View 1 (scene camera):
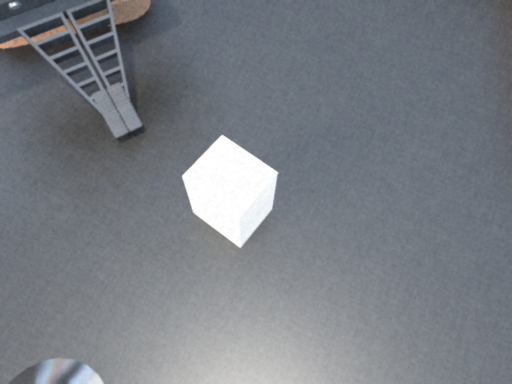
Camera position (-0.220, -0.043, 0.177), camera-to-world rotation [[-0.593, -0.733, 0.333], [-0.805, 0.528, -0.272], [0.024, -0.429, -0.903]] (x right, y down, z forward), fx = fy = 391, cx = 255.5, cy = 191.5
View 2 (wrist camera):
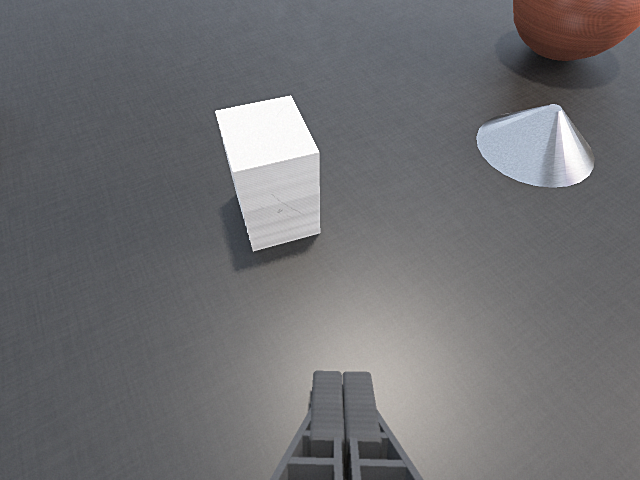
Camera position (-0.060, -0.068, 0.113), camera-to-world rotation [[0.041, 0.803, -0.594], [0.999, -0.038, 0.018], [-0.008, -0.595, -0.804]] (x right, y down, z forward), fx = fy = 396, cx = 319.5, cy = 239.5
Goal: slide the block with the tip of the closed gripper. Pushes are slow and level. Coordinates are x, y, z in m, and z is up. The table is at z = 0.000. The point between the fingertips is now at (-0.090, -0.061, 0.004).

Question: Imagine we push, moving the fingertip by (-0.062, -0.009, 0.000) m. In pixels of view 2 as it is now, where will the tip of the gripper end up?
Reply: (303, 212)

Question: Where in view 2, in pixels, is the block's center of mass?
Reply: (271, 176)

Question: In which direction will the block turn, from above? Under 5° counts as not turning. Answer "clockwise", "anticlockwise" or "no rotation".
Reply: anticlockwise

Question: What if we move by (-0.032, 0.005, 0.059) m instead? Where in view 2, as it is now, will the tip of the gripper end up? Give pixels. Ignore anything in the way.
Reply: (363, 129)

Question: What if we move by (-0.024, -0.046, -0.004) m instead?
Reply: (187, 318)

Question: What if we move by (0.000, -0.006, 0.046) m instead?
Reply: (313, 313)
